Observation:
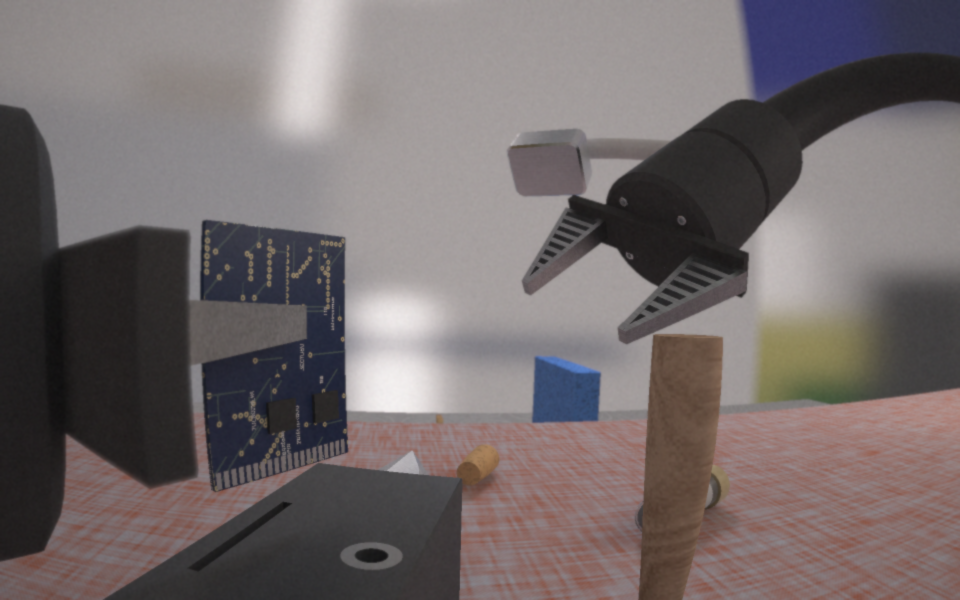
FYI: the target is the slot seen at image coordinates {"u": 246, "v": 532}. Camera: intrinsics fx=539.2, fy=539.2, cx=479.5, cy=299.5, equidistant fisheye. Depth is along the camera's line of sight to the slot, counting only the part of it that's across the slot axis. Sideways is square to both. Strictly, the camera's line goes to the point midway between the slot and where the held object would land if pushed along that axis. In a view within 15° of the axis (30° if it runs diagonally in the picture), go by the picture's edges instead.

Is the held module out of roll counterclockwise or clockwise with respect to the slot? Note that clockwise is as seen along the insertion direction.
clockwise

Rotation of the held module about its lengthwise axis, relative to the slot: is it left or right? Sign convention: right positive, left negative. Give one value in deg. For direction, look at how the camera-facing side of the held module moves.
-22

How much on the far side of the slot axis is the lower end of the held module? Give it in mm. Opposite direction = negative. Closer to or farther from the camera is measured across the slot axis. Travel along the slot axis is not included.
5.7

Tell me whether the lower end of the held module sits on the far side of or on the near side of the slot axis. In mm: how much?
far side, 5.7 mm

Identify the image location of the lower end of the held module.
(286, 470)

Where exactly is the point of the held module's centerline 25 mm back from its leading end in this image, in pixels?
(280, 363)

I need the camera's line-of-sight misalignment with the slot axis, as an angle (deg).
66°

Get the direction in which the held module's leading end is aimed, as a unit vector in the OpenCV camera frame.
[0.00, 1.00, 0.00]

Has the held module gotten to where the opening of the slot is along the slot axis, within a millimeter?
no

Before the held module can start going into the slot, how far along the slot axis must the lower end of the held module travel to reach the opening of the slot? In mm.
12.9 mm

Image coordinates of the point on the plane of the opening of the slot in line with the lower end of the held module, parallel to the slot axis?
(289, 521)
